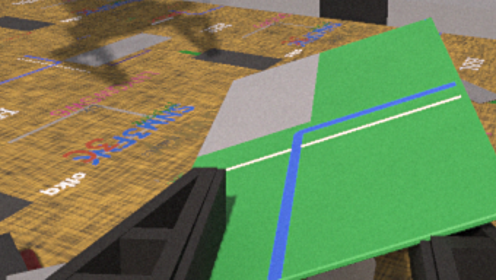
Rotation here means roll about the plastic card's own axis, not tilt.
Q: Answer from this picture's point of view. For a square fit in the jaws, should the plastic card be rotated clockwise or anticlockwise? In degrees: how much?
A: 20° clockwise

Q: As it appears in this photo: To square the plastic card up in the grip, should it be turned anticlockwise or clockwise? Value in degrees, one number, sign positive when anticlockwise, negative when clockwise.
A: -20

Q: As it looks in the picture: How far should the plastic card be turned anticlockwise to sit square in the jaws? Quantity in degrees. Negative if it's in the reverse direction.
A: -20

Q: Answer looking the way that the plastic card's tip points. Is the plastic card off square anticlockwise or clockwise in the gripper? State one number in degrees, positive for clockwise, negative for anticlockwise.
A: -20
